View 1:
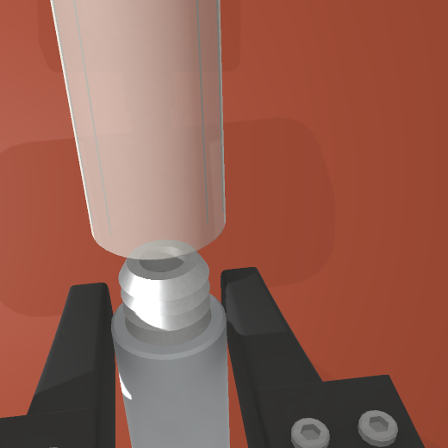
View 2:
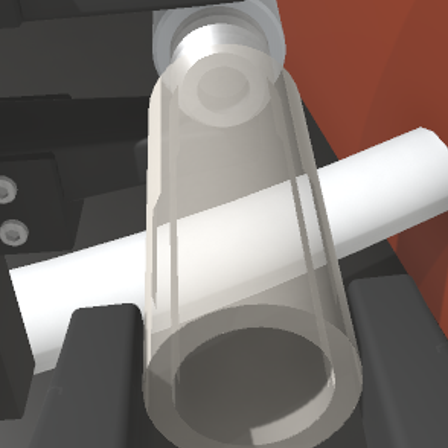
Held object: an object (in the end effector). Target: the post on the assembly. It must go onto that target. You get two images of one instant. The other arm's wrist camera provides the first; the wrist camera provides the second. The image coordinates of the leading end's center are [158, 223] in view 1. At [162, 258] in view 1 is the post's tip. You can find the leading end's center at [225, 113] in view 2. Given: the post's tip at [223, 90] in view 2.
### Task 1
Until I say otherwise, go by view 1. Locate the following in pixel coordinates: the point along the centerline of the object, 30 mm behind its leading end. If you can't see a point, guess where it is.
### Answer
[138, 18]

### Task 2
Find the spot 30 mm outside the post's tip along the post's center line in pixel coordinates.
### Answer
[143, 71]

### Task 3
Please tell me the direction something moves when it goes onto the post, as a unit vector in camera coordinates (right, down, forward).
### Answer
[0.06, 0.83, 0.56]

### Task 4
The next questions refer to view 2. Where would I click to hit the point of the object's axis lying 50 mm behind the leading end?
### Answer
[251, 362]

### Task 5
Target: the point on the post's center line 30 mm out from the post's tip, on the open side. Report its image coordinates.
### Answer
[235, 209]

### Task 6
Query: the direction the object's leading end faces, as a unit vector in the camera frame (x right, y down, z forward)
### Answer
[-0.12, -0.60, 0.79]

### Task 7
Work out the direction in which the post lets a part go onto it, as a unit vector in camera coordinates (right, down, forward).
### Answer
[-0.12, -0.60, 0.79]

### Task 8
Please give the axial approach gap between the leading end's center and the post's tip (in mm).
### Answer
6.6 mm

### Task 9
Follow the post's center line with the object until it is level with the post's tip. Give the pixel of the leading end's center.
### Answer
[223, 90]

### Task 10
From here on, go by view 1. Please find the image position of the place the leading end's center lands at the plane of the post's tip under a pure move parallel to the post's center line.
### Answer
[162, 258]

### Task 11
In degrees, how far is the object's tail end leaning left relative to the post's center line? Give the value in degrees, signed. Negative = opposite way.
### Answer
0

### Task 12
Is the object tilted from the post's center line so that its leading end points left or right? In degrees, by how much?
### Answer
0°
